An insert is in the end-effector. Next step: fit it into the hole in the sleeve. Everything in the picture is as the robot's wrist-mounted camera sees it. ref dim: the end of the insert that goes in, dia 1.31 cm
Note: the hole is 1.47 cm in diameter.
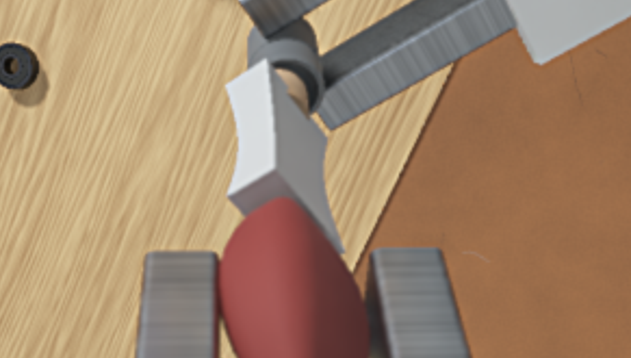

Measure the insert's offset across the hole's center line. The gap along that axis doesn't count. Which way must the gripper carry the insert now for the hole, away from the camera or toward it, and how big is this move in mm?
Away from the camera, 2.9 mm.

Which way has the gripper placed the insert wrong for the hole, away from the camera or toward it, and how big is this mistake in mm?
Toward the camera, 2.9 mm.

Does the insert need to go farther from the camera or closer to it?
Farther from the camera, by 2.9 mm.

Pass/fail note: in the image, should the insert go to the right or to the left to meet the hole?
To the right

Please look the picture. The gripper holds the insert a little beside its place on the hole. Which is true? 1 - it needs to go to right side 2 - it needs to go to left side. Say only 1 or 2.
1
